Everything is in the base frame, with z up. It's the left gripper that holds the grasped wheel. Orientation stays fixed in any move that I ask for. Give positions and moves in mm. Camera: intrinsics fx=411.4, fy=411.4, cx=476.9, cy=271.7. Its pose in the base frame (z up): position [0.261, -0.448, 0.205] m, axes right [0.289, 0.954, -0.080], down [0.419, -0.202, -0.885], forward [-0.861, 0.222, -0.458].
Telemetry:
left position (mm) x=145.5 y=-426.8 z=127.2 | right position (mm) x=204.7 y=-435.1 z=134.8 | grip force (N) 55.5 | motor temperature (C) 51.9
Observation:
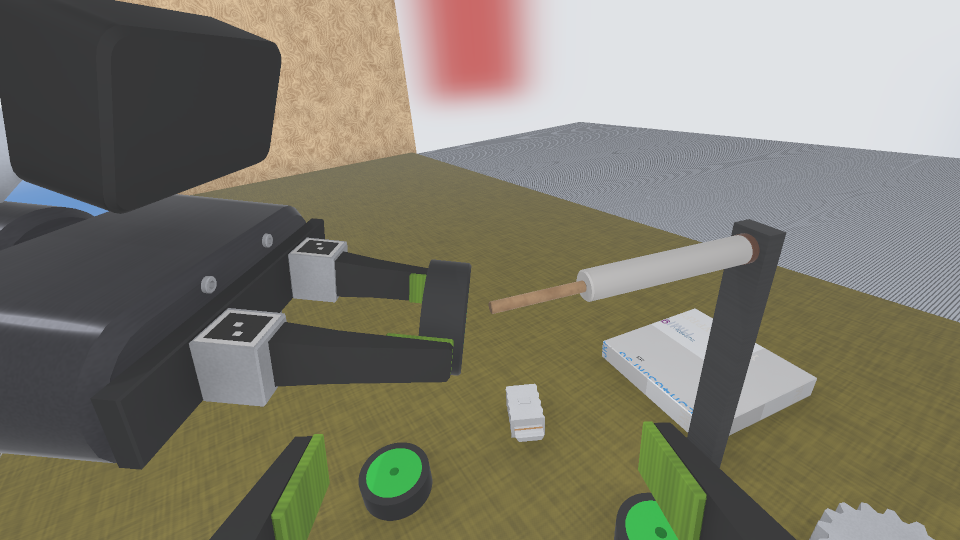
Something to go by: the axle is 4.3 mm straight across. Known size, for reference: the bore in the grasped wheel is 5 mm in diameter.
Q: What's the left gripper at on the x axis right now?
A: 145.5
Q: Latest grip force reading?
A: 55.5 N
